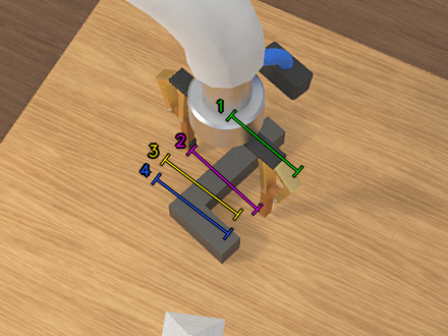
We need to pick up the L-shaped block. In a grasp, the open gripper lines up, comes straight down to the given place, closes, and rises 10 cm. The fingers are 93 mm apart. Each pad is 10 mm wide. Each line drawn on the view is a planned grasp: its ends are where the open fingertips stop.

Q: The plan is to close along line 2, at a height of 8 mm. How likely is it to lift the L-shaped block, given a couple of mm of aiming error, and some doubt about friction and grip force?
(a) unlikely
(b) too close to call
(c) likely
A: c
